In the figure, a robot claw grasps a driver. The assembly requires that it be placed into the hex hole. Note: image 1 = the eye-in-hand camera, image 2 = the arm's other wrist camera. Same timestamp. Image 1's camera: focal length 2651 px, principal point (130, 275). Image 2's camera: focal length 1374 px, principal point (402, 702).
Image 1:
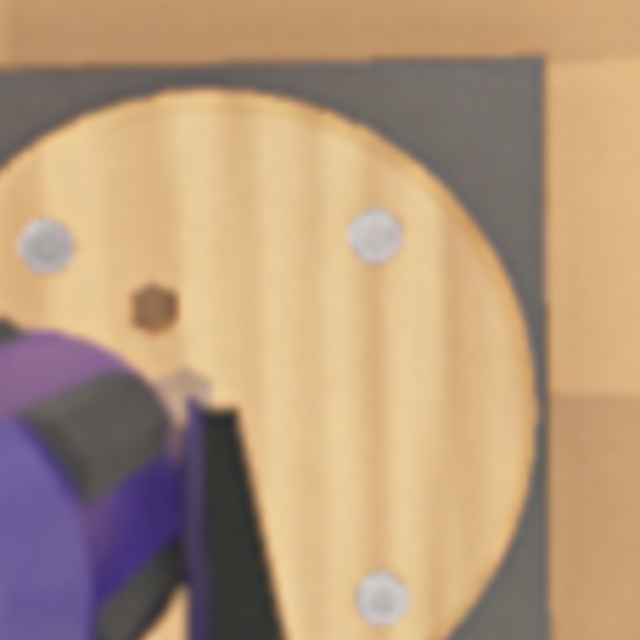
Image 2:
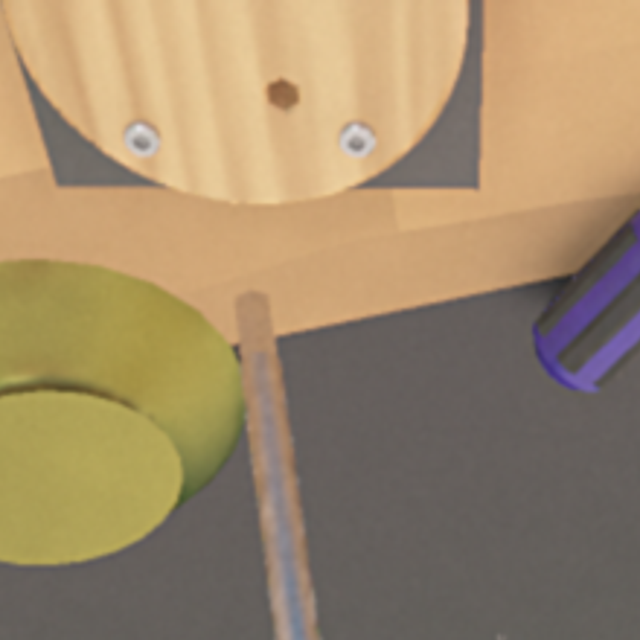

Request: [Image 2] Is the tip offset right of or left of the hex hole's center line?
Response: left
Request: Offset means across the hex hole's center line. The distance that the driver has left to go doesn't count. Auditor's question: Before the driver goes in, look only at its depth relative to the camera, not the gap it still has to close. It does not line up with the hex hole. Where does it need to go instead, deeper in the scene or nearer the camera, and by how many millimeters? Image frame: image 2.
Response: Deeper in the scene, 1.3 mm
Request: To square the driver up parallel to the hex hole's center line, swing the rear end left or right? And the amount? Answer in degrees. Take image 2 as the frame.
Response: left, 12 degrees
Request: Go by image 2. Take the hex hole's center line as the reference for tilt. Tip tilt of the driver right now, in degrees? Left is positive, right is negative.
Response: +12°
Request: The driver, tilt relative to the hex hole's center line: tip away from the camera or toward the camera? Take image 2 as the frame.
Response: toward
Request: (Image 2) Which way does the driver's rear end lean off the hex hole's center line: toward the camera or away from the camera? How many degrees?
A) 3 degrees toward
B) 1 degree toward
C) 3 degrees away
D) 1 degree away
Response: C
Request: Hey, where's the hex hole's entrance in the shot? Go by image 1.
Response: (156, 310)
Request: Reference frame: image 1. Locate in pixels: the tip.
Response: (187, 395)
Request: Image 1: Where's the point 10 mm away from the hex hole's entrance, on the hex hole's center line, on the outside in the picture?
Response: (161, 325)
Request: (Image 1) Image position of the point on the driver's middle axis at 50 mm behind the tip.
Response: (81, 462)
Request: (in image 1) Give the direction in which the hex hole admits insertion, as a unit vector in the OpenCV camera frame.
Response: [-0.04, -0.12, 0.99]
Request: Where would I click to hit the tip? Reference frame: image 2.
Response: (251, 301)
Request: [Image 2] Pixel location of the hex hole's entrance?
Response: (282, 97)
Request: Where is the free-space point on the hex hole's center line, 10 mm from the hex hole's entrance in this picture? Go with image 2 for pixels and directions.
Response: (276, 145)
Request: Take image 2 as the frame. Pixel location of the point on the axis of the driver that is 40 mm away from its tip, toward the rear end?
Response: (289, 576)
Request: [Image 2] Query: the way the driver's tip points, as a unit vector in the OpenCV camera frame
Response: [-0.15, -0.90, 0.40]
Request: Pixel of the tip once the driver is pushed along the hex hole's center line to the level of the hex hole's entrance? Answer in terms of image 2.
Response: (278, 87)
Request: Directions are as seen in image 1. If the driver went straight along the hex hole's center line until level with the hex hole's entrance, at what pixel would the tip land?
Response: (161, 325)
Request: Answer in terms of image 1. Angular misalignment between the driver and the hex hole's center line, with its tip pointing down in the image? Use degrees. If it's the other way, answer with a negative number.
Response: 5
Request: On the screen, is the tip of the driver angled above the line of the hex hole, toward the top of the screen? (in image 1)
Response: No
